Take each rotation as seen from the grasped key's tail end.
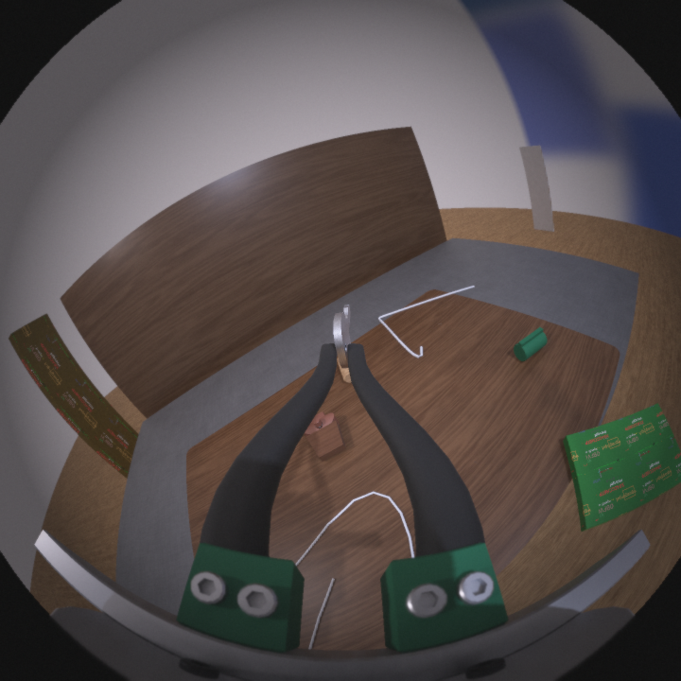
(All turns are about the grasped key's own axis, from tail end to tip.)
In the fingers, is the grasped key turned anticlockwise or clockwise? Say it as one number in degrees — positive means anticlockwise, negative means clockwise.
11.3
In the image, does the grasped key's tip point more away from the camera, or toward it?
Away
